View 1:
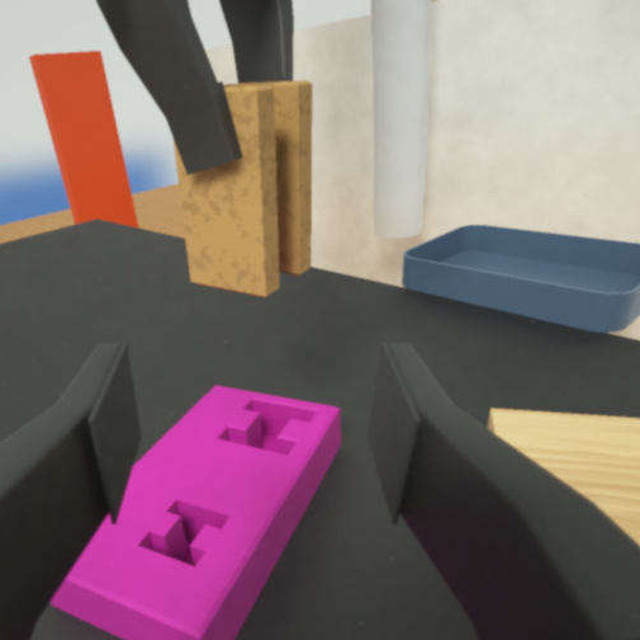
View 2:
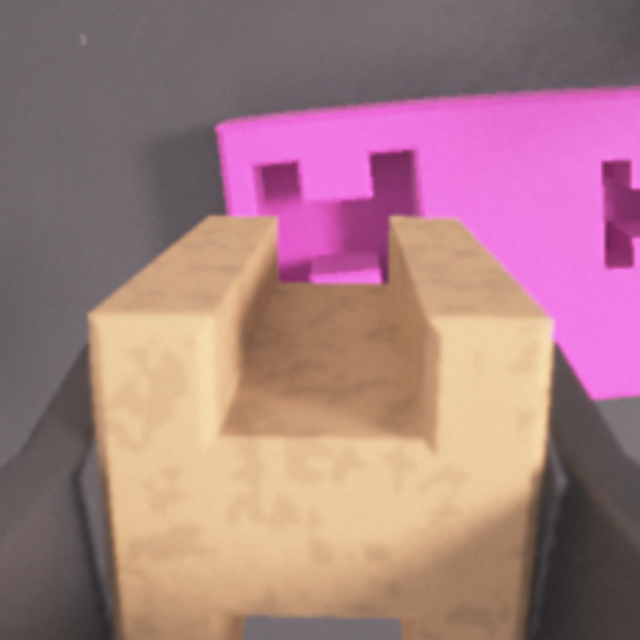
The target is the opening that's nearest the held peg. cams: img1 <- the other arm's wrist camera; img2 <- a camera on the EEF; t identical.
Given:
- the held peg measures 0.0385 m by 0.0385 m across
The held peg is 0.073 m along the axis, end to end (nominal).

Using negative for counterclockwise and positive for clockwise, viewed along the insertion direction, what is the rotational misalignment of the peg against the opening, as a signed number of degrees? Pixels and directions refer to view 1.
+6°
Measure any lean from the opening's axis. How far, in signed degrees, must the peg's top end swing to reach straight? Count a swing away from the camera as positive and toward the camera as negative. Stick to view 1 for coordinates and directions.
+2°
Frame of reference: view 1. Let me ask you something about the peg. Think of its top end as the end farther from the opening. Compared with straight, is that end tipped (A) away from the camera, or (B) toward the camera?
B
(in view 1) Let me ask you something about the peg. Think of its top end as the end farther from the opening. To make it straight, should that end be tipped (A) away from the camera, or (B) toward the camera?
A
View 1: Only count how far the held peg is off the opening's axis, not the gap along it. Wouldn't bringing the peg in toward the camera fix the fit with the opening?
Yes
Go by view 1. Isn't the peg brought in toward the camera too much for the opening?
No
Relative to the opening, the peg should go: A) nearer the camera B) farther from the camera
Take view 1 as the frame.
A
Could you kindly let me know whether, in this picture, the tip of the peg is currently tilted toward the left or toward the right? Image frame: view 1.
The tip is tilted toward the left.
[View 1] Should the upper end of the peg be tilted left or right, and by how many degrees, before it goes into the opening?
Left, 3 degrees
